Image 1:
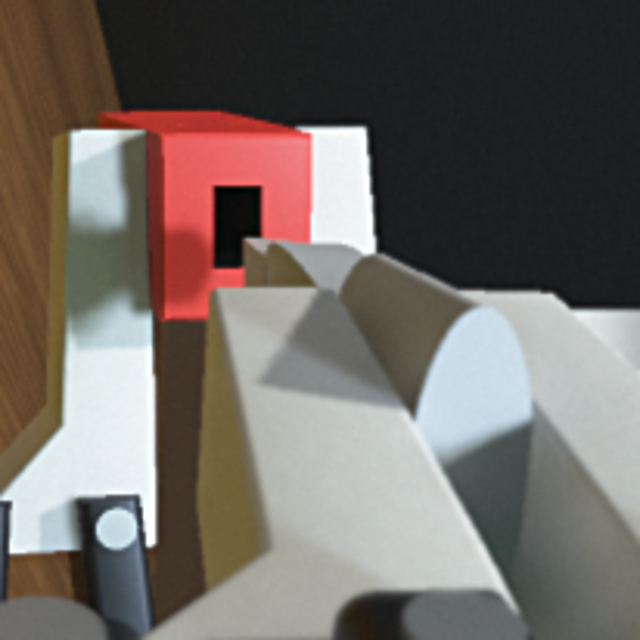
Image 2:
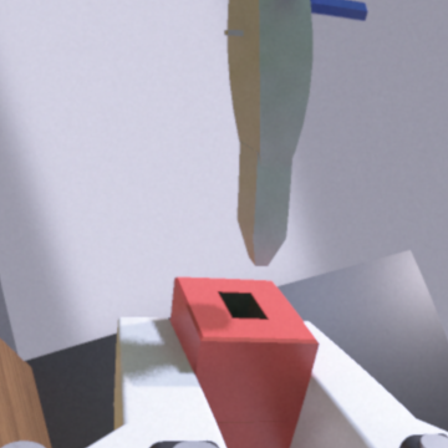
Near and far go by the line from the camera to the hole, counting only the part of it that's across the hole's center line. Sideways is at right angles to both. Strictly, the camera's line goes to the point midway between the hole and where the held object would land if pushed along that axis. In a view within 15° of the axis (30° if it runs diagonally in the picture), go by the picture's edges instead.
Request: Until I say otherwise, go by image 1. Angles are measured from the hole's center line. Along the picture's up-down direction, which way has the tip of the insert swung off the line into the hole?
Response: Upward
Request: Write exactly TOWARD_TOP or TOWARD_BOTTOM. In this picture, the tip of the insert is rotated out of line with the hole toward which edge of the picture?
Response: TOWARD_TOP
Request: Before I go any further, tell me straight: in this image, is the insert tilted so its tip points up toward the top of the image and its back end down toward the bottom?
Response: Yes
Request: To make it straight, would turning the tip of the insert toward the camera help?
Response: Yes
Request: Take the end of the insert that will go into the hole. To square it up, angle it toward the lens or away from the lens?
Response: Toward the lens
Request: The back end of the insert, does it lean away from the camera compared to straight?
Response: No
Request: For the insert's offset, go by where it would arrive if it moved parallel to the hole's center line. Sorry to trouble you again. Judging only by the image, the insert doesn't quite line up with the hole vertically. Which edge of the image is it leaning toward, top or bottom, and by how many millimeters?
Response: Bottom, 2.7 mm
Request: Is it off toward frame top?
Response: No
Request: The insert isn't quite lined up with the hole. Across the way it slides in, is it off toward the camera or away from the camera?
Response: away
